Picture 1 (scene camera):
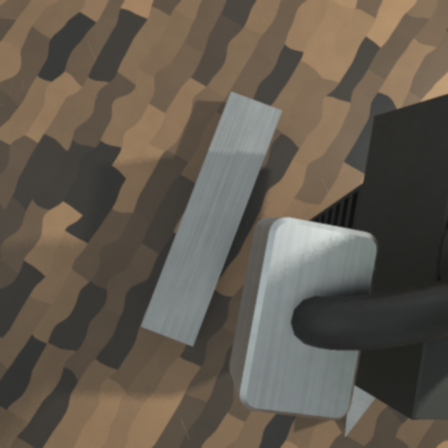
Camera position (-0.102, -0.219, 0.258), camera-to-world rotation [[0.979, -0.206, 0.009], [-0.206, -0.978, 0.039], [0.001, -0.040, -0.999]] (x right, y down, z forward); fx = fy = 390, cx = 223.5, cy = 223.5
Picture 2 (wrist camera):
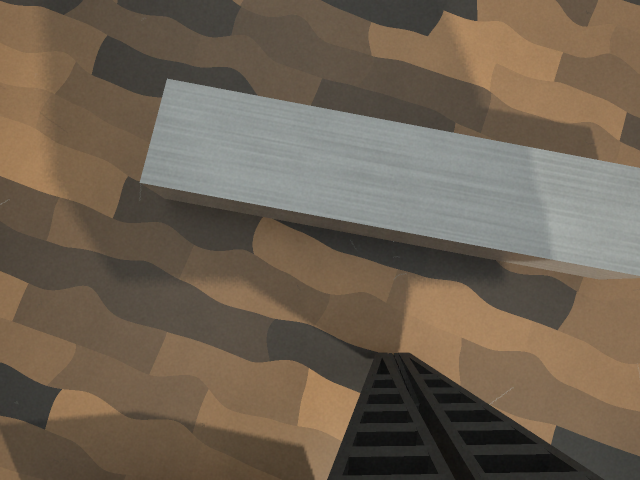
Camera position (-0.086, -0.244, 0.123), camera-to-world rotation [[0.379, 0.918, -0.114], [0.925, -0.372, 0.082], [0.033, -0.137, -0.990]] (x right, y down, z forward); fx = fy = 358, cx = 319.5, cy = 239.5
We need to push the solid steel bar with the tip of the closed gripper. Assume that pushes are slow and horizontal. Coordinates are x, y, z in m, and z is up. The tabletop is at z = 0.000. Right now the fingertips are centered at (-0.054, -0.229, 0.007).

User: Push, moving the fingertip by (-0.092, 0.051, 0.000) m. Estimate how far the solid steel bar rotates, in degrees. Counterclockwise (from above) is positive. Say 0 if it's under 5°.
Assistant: 37
